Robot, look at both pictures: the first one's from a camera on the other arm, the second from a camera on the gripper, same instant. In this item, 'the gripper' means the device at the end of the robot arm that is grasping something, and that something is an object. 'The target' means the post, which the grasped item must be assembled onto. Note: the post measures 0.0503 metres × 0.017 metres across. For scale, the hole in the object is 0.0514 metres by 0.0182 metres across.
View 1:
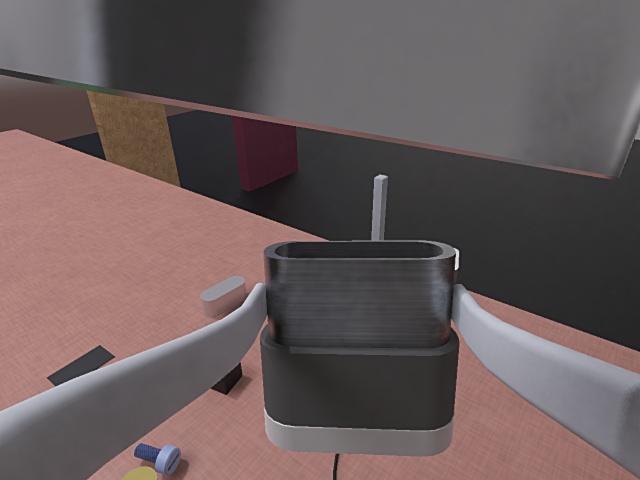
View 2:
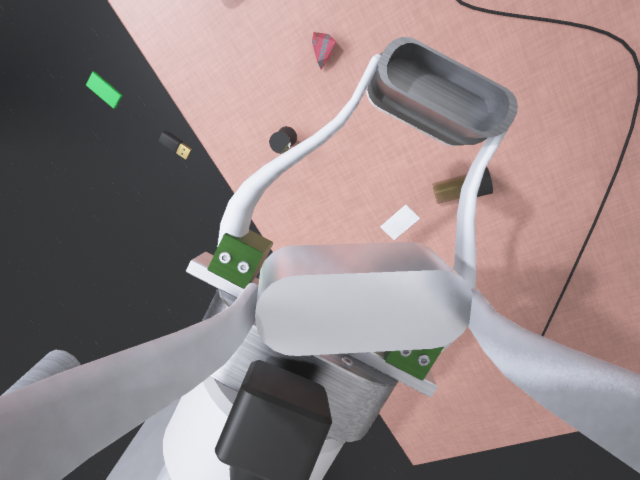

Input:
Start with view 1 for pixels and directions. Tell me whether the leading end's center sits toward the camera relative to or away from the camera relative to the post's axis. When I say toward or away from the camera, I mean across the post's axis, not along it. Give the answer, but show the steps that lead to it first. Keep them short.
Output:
View 1: leading end at (357, 133), post at (357, 249)
View 2: leading end at (351, 278), post at (447, 87)
Let g be the gap along the axis, d the offset away from view 1's camera, and s the offset to the right in view 1
s ≈ 0.0 mm
In view 1 it looks 10.5 mm out along the axis: 0.96 g + 0.29 d = 10.5
In view 2 it looks -48.9 mm out along the axis: 0.24 g + 0.85 d + 0.48 s = -48.9
Solving: g = 31.0 mm, d = -66.3 mm
Answer: Toward

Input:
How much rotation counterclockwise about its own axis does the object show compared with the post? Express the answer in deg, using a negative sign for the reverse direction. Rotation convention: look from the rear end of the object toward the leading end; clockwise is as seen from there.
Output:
27
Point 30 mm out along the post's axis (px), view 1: (357, 132)
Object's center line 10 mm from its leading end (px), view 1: (381, 11)
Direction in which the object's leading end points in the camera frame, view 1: [-0.17, 0.94, 0.29]
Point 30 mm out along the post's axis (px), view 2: (472, 72)
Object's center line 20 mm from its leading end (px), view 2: (364, 308)
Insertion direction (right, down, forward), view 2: [0.09, -0.23, 0.97]
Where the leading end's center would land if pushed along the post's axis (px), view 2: (352, 252)
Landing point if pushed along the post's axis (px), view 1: (357, 423)

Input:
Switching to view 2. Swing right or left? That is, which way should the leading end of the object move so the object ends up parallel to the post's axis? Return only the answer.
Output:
Right

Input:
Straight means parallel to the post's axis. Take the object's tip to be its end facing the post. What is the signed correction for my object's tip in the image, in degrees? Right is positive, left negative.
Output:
10°

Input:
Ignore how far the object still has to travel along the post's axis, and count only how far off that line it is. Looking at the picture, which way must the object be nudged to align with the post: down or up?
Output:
Up

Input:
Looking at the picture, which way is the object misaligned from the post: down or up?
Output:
Down
